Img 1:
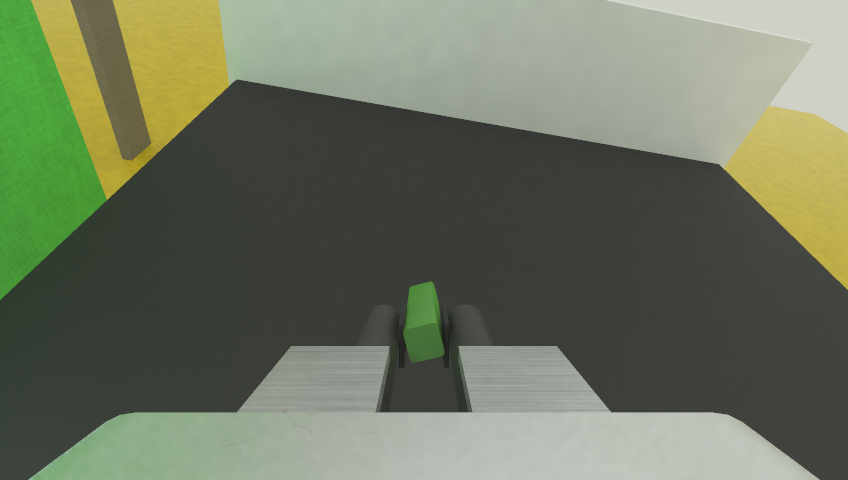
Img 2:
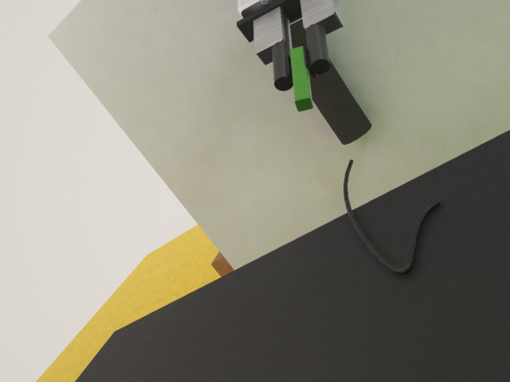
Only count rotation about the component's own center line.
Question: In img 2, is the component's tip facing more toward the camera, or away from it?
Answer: toward
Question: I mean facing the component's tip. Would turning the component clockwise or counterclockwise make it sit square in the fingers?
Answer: counterclockwise
